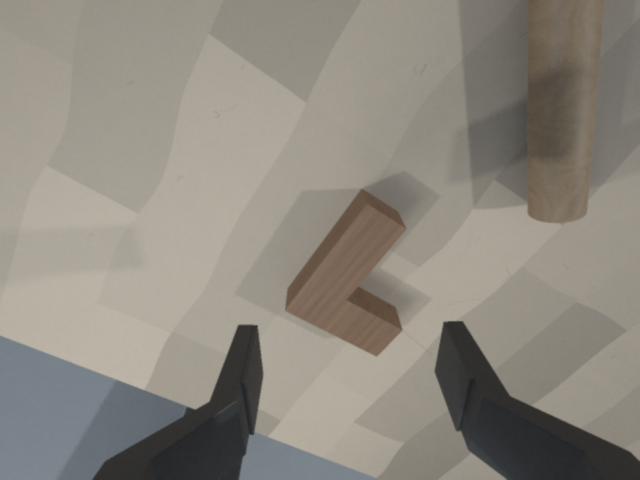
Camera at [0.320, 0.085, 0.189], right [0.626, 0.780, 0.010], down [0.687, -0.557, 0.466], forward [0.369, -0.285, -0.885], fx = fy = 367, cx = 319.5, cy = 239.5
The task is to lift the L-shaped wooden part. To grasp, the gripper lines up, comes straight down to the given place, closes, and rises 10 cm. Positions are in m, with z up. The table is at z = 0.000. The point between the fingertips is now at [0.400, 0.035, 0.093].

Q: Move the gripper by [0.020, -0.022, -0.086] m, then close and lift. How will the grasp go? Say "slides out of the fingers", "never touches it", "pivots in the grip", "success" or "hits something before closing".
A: success

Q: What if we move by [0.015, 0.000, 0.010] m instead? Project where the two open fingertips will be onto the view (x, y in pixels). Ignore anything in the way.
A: [286, 395] and [468, 392]

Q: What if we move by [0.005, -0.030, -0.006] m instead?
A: [215, 383] and [373, 380]

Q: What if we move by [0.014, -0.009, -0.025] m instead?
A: [275, 336] and [419, 333]

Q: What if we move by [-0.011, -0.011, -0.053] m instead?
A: [241, 266] and [372, 263]

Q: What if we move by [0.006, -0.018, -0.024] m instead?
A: [246, 337] and [391, 334]

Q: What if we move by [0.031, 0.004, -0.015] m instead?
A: [325, 363] and [475, 360]

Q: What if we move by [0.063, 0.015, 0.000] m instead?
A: [396, 422] and [551, 419]

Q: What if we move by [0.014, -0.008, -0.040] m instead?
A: [280, 312] and [413, 310]
